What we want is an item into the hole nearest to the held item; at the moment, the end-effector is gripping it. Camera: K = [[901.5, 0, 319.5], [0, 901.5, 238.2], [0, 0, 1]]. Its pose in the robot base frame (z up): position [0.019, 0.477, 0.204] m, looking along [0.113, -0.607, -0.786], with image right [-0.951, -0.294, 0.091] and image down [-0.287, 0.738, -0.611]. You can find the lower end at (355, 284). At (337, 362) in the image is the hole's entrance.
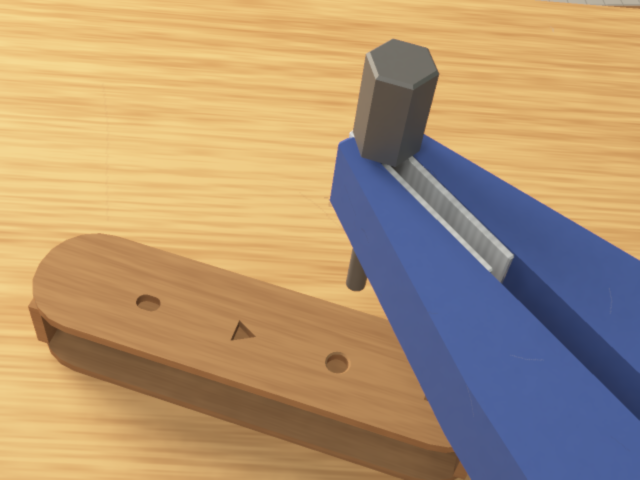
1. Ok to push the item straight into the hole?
Yes. It's lined up and straight, so slide it straight in.
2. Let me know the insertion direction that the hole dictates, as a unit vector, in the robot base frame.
[0.00, 0.00, -1.00]
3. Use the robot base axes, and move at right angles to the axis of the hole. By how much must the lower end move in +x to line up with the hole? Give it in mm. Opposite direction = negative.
0.2
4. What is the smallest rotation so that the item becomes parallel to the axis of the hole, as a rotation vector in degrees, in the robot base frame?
[0, 0, 0]
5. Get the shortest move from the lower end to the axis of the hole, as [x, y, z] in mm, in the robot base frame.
[0.2, 0.3, 0.0]
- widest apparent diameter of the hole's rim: 22 px
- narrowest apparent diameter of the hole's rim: 19 px
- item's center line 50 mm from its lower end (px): (392, 109)
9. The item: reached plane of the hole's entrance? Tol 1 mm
no
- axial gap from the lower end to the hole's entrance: 31.6 mm
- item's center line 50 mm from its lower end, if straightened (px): (392, 109)
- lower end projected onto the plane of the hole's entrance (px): (338, 362)
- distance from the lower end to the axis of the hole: 0.3 mm
